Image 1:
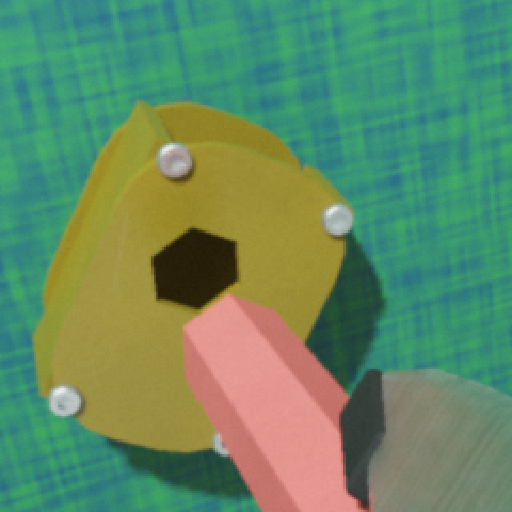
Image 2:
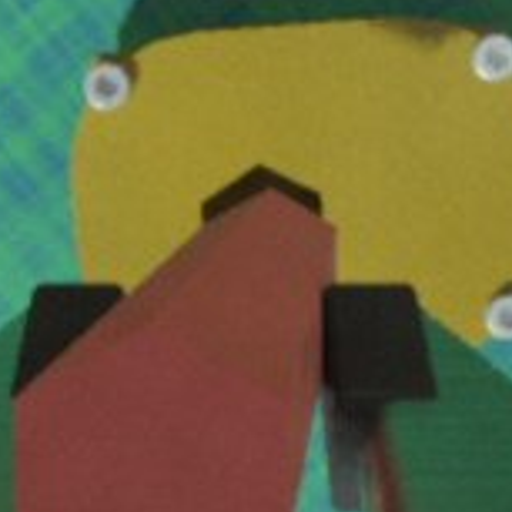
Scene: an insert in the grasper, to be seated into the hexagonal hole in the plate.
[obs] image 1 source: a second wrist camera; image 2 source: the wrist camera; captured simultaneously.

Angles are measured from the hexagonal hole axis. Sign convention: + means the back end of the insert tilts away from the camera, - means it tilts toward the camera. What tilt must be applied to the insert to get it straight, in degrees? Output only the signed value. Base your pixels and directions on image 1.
+2.2
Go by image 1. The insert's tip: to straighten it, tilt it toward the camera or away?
Toward, by 2.2°.
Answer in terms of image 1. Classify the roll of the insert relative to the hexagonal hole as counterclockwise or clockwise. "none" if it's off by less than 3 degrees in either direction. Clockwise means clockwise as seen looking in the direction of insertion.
Clockwise
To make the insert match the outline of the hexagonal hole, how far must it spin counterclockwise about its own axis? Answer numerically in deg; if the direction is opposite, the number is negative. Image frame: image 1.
4.2
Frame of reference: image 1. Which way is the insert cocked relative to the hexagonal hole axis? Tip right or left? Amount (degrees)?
Left, 5.5 degrees
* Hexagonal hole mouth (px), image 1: x=196, y=272
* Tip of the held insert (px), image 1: x=230, y=344
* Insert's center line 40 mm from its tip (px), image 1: x=335, y=491
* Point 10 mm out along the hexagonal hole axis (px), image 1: x=209, y=298
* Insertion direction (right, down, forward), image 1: [-0.29, -0.34, 0.89]
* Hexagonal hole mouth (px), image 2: x=263, y=233
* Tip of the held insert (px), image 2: x=269, y=264
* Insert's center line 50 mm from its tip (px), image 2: x=223, y=347
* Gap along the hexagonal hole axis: 24.8 mm
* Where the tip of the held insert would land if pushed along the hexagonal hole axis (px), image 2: x=264, y=232
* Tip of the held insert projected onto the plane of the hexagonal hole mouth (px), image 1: x=197, y=272
